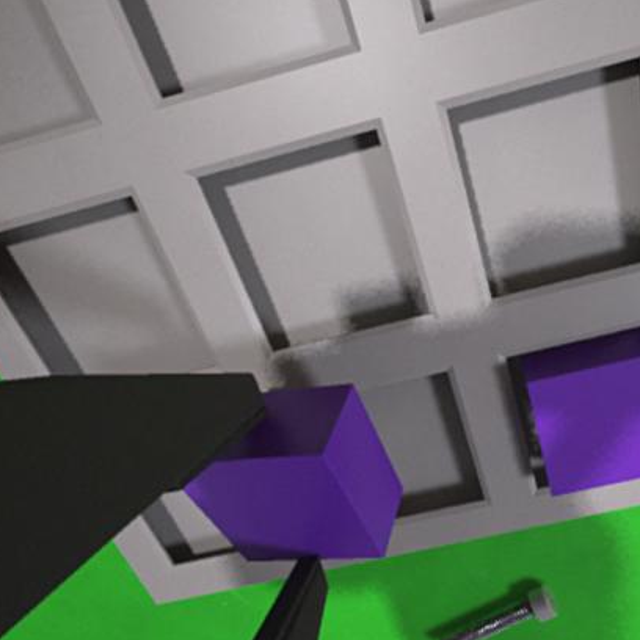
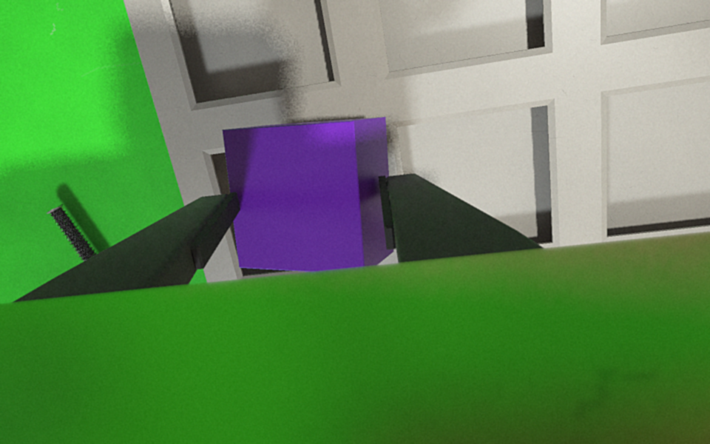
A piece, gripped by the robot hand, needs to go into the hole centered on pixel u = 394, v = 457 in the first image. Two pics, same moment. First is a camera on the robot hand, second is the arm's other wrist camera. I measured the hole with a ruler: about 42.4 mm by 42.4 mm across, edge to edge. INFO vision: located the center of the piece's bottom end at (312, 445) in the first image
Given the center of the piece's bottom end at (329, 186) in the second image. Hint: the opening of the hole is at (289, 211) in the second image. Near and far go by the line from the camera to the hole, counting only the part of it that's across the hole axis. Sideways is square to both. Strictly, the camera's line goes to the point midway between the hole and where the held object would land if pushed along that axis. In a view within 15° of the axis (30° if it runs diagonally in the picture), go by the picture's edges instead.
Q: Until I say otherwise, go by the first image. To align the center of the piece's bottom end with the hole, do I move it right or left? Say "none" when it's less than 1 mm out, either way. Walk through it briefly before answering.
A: Leading end at (312, 445), hole at (394, 457)
Gap along the axis ≈ 19.0 mm
Pushed straight in, it lands at (332, 410)
Its miss has a component of 75.5 px left
Scale that way ≈ 3.69 px/mm
Offset = 75.5 / 3.69 = 20.5 mm
Answer: Right

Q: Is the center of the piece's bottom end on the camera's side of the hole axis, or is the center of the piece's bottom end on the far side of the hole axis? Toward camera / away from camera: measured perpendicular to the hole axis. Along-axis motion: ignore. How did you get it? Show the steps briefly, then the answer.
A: The first image: leading end at (312, 445), hole at (394, 457)
The second image: leading end at (329, 186), hole at (289, 211)
Let g be the gap along the axis, d the offset away from the first image's camera, and s the offset to the right in the first image
s ≈ -20.4 mm
In the first image it looks 2.1 mm out along the axis: 0.52 g + 0.85 d + 0.11 s = 2.1
In the second image it looks 5.6 mm across the axis (right is positive): -1.0 d + 0.05 s = 5.6
Solving: g = 19.2 mm, d = -6.6 mm
Answer: Camera's side

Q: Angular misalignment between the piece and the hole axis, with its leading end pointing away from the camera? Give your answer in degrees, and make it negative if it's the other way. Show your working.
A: Leading end at (312, 445)
20 mm back along its center line: (280, 514)
If it were straight, that would be at (284, 492)
The difference has a component of 25.2 px away from the camera
At about 3.89 px/mm, that's 25.2 / 3.89 = 6.5 mm
Its rear end leans asin(6.5 / 20) = 19° that way, so its leading end points towards the camera
Answer: -19

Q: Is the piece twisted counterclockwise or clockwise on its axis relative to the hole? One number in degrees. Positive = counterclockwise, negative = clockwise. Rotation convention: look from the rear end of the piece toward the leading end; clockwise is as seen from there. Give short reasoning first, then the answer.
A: Across its leading end, its midline runs from (247, 449) to (380, 439)
Matched to the hole, that would run from (249, 452) to (379, 437)
So it's rolled about 3° clockwise
Answer: -3

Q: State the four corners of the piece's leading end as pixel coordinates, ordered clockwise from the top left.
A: (208, 396), (353, 382), (403, 487), (279, 494)

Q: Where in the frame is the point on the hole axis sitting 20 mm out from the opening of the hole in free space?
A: (383, 497)

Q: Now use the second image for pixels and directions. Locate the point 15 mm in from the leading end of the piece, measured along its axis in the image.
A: (302, 196)

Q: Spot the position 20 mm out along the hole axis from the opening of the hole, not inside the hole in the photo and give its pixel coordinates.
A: (274, 236)

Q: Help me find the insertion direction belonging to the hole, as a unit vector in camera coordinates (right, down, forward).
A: [0.10, -0.37, 0.92]

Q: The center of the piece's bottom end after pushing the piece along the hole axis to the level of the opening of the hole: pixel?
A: (338, 167)

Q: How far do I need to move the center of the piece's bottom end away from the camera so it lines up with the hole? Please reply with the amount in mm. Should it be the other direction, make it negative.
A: 20.4

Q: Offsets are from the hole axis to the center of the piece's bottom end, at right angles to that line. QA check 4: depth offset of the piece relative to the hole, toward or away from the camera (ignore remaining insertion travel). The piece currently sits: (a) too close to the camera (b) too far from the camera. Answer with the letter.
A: a

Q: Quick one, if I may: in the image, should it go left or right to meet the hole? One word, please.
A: left

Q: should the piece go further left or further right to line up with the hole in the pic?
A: further left
